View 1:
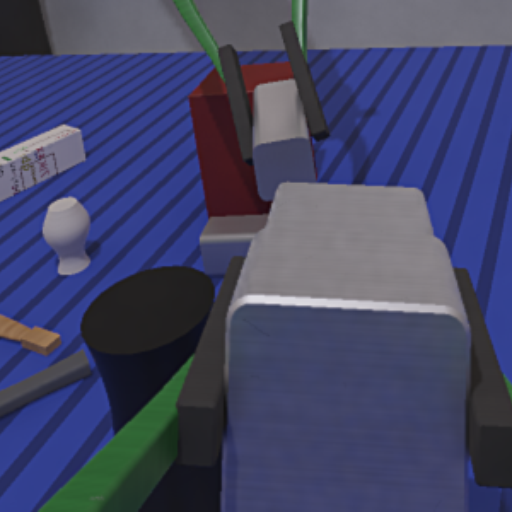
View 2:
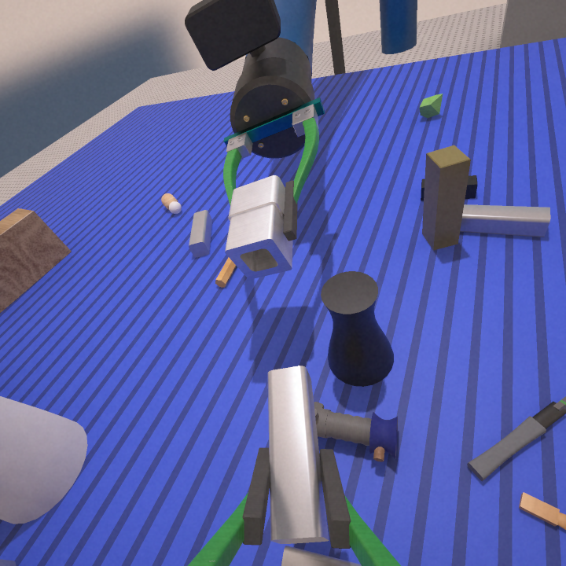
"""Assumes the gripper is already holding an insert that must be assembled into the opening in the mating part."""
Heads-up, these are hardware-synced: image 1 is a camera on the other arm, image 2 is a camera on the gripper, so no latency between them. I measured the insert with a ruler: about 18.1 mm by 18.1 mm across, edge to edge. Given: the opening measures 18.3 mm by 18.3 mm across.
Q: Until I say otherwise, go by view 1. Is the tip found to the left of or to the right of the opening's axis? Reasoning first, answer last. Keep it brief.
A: Tip at (284, 169), opening at (348, 260)
Gap along the axis ≈ 71.0 mm
Pushed straight in, it lands at (252, 277)
Its miss has a component of 92.4 px to the left
Scale that way ≈ 4.81 px/mm
Offset = 92.4 / 4.81 = 19.2 mm
Answer: left

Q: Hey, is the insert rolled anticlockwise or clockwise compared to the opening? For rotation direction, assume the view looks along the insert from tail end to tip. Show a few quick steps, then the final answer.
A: Across its tip, its midline runs from (255, 174) to (313, 163)
Matched to the opening, that would run from (255, 169) to (314, 168)
So it's rolled about 10° clockwise
Answer: clockwise

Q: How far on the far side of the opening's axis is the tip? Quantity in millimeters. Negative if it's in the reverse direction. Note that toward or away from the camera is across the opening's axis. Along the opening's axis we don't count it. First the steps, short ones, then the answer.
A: View 1: tip at (284, 169), opening at (348, 260)
View 2: tip at (289, 376), opening at (259, 260)
Let g be the gap along the axis, d the offset away from view 1's camera, and s the offset to the right in view 1
s ≈ -19.2 mm
In view 1 it looks 24.2 mm out along the axis: 0.4 g - 0.91 d - 0.13 s = 24.2
In view 2 it looks 52.2 mm out along the axis: 0.79 g + 0.48 d + 0.38 s = 52.2
Solving: g = 70.9 mm, d = 7.3 mm
Answer: 7.3

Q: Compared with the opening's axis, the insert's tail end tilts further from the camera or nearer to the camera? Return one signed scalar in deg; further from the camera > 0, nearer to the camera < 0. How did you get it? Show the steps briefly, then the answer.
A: Tip at (284, 169)
50 mm back along its center line: (280, 114)
If it were straight, that would be at (297, 126)
The difference has a component of 9.2 px nearer to the camera
At about 2.7 px/mm, that's 9.2 / 2.7 = 3.4 mm
Its tail end leans asin(3.4 / 50) = 4° that way, so its tip points further from the camera
Answer: -4

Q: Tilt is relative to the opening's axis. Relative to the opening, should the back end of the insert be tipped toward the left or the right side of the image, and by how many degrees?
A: Toward the right side, 8 degrees

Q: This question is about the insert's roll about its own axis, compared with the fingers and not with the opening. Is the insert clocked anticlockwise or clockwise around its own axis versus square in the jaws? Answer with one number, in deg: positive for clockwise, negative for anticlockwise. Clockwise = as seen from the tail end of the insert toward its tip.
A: -12
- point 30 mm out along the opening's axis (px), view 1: (349, 206)
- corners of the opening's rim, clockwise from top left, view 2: (238, 255), (266, 247), (279, 266), (252, 272)
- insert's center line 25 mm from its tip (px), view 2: (293, 432)
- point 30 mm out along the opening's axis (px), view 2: (254, 304)
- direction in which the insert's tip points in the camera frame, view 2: [-0.03, -0.75, 0.66]
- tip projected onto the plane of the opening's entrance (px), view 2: (293, 257)

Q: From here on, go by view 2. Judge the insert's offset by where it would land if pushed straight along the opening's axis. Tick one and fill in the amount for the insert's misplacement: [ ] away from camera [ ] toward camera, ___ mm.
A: Toward camera, 5.1 mm
